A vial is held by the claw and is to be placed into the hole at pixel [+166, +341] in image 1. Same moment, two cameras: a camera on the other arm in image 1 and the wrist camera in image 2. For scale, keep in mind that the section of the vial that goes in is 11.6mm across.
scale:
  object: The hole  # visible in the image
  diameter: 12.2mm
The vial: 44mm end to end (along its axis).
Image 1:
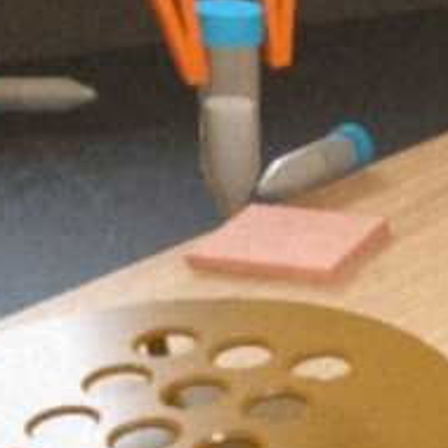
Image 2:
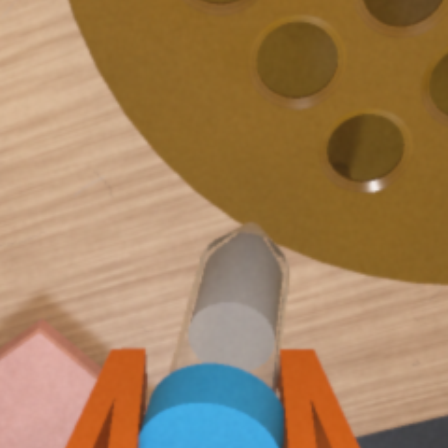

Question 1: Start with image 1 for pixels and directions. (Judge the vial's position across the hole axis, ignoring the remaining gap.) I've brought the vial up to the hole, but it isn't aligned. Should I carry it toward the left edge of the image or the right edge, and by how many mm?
The left edge, 17.8 mm
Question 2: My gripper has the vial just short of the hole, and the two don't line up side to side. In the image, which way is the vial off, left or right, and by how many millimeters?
Right, 17.8 mm
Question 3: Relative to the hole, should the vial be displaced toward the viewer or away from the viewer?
Toward the viewer
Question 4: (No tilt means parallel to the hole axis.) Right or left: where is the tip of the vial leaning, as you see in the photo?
left
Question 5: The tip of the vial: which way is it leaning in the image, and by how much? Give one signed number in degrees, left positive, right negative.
7°
